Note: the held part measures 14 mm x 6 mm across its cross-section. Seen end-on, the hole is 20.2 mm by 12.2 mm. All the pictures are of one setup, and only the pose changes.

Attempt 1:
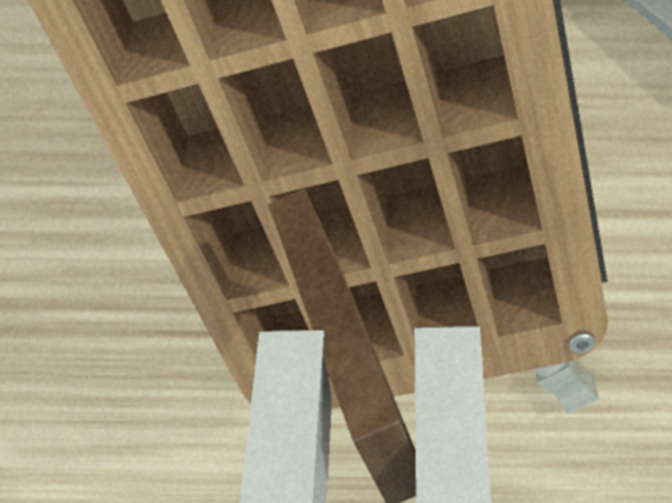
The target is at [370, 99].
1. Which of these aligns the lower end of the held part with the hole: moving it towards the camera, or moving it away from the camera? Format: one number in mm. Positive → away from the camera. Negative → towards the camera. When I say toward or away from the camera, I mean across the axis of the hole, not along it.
-13.0
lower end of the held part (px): [302, 230]
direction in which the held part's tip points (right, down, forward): [-0.25, -0.66, 0.71]
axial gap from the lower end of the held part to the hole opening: 16.2 mm

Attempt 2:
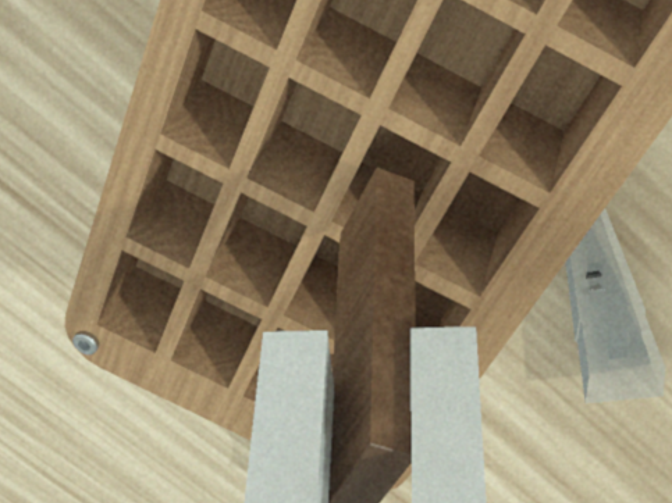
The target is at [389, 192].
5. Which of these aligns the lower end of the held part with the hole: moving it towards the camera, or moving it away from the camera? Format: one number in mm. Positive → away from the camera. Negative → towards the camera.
1.5
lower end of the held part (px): [376, 207]
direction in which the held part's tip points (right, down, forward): [0.02, -0.76, 0.65]
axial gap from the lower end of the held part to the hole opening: 7.0 mm

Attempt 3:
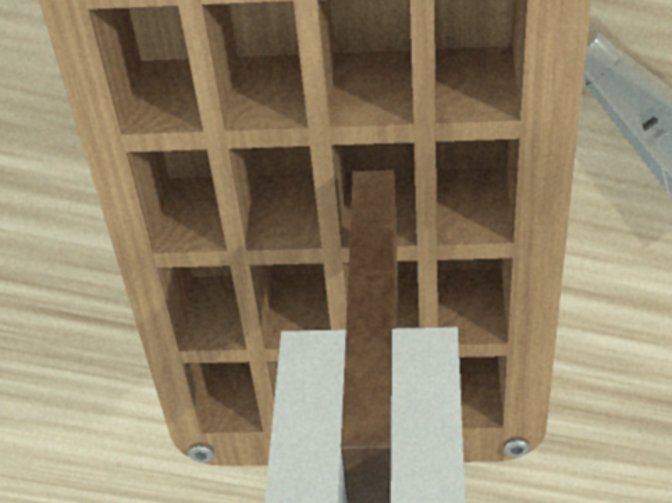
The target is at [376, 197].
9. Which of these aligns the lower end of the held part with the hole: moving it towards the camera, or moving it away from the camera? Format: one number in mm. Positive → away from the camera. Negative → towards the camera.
0.0
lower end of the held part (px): [375, 207]
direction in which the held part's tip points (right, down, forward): [0.02, -0.76, 0.65]
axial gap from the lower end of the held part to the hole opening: 2.2 mm
